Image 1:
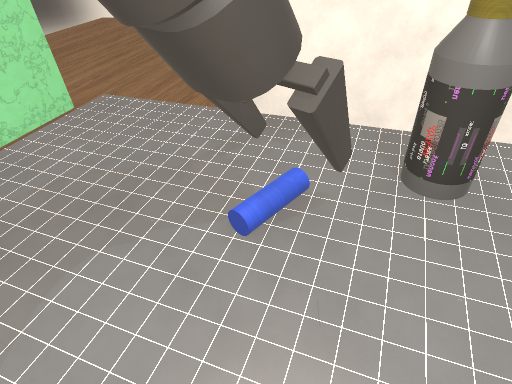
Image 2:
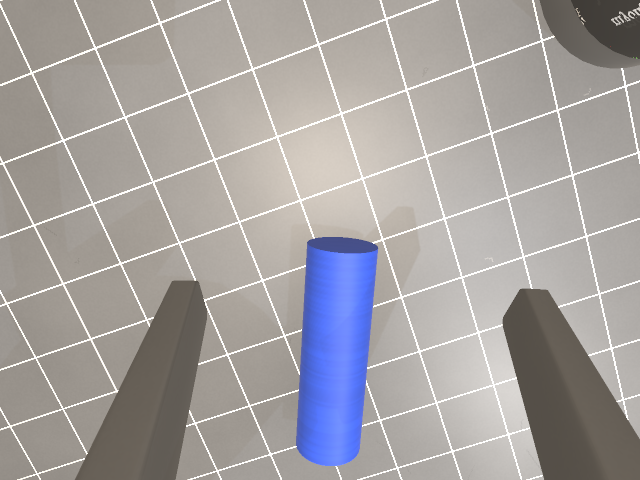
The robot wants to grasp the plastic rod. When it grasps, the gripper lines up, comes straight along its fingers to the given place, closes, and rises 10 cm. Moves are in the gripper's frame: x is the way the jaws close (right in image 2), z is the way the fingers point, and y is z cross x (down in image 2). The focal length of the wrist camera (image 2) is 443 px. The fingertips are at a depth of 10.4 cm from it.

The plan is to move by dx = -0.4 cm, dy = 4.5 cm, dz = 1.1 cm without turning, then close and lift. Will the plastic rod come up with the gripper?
Yes

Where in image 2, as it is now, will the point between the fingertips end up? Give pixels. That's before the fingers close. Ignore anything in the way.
(332, 351)

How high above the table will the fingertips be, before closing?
1.2 cm
